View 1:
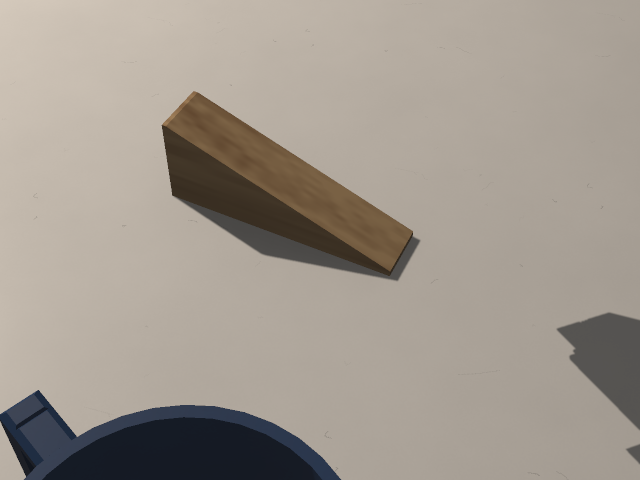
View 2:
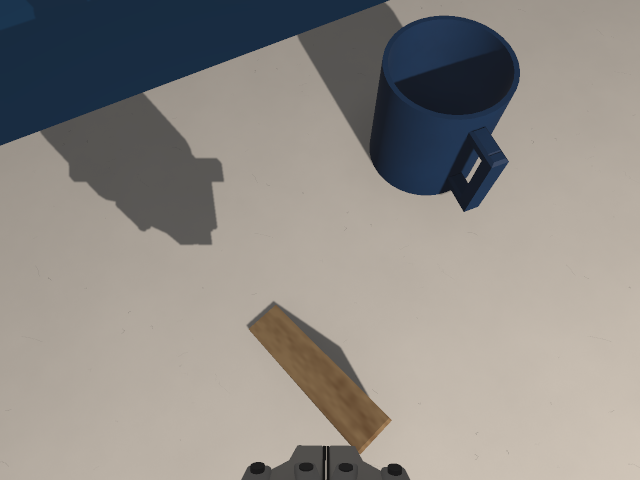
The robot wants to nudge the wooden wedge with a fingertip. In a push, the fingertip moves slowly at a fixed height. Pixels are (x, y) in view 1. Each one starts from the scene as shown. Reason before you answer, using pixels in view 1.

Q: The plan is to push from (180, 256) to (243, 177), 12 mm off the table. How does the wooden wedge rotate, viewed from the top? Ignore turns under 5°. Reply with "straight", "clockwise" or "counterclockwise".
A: Center of mass: (258, 181)
Looking along the push, its line passes 8 mm left of the center of mass.
Pushing on the left turns it clockwise.
Answer: clockwise

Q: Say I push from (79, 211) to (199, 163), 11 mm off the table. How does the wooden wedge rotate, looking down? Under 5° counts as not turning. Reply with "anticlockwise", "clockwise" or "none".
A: Center of mass: (258, 181)
Looking along the push, its line passes 26 mm left of the center of mass.
Pushing on the left turns it clockwise.
Answer: clockwise
